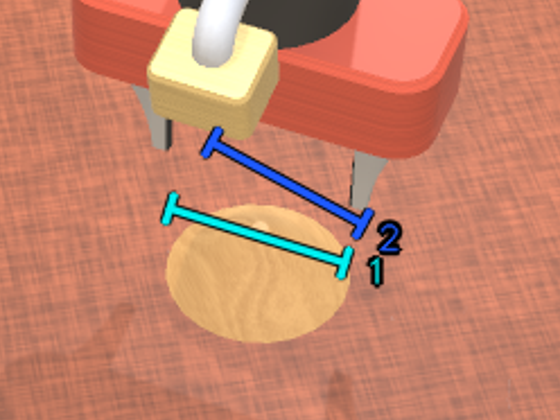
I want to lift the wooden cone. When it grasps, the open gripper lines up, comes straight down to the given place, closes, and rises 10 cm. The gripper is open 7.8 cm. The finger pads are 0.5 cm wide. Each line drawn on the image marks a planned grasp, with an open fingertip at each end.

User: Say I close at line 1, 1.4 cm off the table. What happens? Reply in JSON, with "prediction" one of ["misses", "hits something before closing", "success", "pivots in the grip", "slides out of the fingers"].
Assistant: {"prediction": "slides out of the fingers"}
